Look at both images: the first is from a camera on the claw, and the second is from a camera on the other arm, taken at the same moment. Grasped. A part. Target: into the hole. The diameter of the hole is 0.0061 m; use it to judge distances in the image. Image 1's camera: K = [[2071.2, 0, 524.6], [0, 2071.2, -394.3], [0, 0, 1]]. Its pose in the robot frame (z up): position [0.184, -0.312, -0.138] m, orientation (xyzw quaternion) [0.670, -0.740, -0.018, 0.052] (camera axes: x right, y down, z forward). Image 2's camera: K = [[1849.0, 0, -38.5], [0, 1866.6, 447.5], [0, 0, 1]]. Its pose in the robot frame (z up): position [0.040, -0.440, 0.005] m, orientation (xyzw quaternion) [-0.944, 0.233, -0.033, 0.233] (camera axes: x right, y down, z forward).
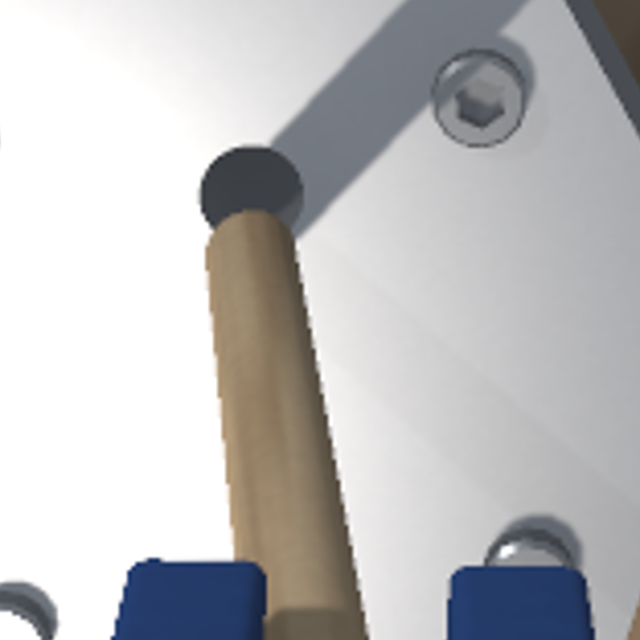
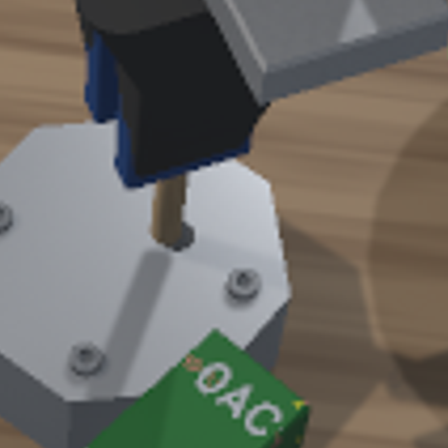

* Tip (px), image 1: x=250, y=252
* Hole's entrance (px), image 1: x=251, y=195
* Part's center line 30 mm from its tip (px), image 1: x=296, y=581
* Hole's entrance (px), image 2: x=177, y=235
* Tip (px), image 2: x=165, y=231
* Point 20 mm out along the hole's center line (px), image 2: x=184, y=164
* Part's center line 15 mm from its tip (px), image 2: x=170, y=191
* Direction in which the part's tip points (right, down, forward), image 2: [0.06, 0.31, 0.95]
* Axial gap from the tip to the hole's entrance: 2.8 mm
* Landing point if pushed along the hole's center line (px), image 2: x=165, y=240
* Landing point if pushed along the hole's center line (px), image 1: x=254, y=233
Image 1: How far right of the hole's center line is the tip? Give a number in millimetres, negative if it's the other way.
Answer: 0.6
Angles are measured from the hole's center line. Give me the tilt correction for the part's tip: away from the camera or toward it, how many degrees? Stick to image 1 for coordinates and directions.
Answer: Away from the camera, 2.5°
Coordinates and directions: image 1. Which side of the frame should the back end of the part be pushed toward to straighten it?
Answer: Left
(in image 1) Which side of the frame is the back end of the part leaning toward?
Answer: Right
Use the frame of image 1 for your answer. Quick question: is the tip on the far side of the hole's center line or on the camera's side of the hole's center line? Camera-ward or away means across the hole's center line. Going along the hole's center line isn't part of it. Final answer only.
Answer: Far side
